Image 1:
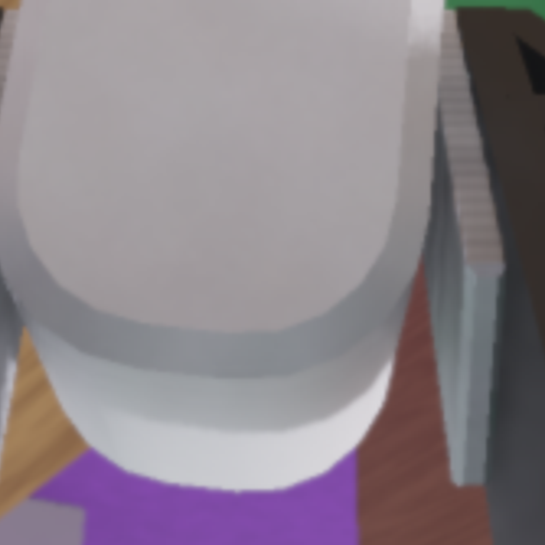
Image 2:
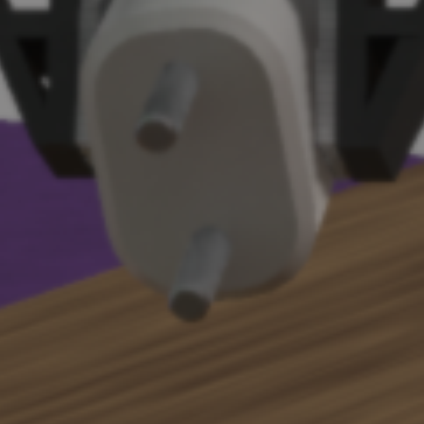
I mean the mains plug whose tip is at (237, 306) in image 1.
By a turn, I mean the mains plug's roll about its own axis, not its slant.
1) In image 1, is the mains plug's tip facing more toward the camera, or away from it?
Away

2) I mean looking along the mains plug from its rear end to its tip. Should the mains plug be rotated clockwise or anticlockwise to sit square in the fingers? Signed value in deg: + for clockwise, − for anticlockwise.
-6
